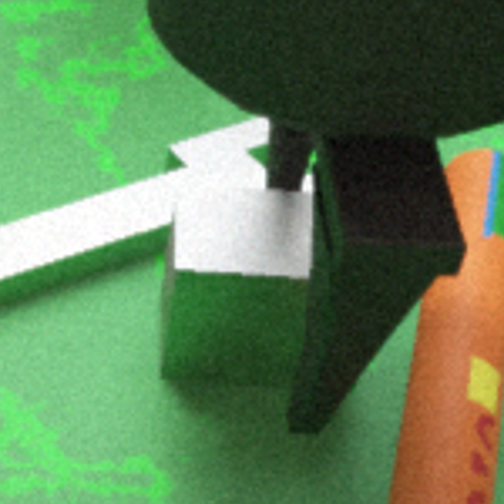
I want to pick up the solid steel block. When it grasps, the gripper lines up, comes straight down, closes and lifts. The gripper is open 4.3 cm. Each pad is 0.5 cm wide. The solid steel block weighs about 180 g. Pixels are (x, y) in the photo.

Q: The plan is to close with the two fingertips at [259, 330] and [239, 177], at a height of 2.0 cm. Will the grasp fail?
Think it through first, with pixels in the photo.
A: Way in: clear.
The fingers overlap it by 0.8 cm from their tips.
Width at the pads: 2.3 cm
Once gripped, the pads press on it head-on.
Weight: about 180 g
Center of mass: [264, 288], 0.3 cm horizontally from the middle of where it's gripped
The pads can hold that.
Answer: No
